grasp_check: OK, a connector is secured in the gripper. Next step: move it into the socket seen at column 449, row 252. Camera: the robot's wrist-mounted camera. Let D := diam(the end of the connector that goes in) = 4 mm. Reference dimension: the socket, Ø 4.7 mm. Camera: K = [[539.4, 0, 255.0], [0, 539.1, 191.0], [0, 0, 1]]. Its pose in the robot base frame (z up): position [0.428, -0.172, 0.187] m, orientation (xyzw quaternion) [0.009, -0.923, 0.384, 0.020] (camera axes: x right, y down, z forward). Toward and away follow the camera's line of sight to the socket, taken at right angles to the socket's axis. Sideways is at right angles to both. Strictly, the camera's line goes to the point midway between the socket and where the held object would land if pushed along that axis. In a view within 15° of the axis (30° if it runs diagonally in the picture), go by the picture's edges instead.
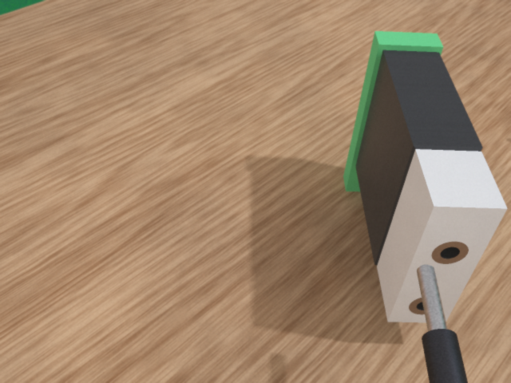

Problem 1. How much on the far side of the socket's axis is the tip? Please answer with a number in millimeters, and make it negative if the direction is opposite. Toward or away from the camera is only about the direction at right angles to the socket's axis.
-7
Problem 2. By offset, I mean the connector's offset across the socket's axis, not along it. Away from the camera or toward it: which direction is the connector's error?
Toward the camera.
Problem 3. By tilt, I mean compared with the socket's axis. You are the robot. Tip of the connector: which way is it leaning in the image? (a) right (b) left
a
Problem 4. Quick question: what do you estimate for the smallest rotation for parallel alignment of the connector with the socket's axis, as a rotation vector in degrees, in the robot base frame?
[0, 0, 3]
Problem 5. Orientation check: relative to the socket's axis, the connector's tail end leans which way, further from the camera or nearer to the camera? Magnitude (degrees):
1° nearer
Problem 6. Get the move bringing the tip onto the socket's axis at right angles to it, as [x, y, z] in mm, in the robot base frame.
[-8.7, 0.0, -3.4]
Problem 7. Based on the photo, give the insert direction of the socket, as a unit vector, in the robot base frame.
[0.00, -1.00, 0.00]
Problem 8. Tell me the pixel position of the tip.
(425, 268)
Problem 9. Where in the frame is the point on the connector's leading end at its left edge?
(418, 269)
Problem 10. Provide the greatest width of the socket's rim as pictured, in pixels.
20
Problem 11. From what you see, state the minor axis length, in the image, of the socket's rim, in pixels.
11
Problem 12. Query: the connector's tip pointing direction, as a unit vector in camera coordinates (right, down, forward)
[0.06, -0.70, 0.71]
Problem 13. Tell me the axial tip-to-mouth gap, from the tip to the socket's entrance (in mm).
7
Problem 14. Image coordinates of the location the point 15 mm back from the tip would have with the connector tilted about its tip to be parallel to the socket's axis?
(440, 325)
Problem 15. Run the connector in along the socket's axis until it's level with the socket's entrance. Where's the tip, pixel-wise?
(418, 243)
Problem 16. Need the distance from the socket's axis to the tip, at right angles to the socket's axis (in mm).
9
